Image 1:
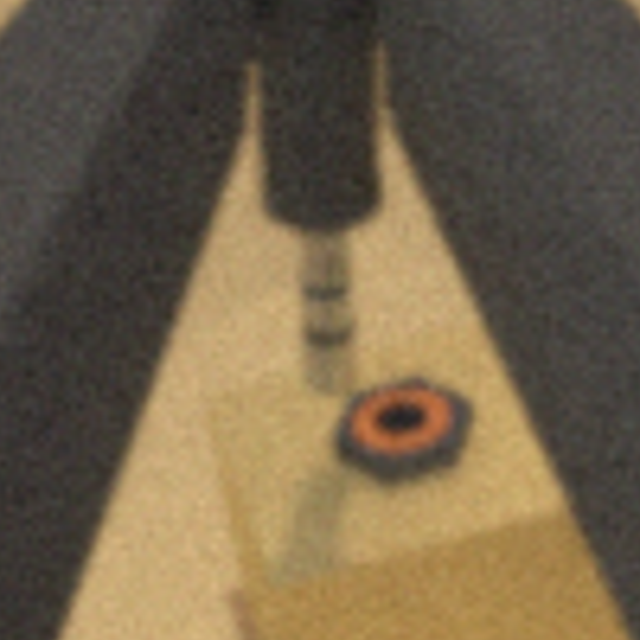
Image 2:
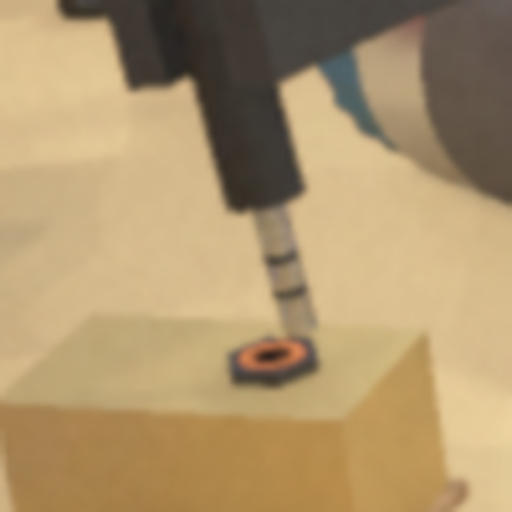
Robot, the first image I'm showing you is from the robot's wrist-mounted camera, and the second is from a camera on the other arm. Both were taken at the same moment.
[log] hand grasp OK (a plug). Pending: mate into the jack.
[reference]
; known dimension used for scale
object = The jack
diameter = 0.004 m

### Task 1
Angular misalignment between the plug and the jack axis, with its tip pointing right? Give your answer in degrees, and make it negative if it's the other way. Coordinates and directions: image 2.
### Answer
6
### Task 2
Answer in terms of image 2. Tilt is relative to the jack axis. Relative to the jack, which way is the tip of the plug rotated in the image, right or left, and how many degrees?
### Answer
Right, 6 degrees
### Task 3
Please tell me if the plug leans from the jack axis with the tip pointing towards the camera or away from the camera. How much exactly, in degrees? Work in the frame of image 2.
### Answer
5° towards
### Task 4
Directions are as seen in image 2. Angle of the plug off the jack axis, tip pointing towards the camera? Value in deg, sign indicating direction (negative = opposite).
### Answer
5
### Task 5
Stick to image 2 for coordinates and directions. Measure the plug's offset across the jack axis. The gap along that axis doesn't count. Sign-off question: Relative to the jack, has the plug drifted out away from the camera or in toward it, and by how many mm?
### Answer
In toward the camera, 3.0 mm
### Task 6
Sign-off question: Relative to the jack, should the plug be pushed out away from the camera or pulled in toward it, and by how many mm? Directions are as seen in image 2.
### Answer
Out away from the camera, 3.0 mm
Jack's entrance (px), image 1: (401, 419)
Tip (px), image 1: (330, 387)
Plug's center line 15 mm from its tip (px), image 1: (321, 188)
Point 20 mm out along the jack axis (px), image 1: (353, 156)
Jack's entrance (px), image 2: (272, 355)
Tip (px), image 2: (301, 333)
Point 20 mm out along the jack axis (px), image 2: (241, 164)
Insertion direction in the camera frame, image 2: [0.08, 0.90, 0.42]
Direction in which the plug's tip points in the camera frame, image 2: [0.19, 0.91, 0.36]
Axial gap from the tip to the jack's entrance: 3.0 mm
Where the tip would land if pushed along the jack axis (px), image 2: (306, 362)
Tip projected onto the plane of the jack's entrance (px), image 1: (337, 425)
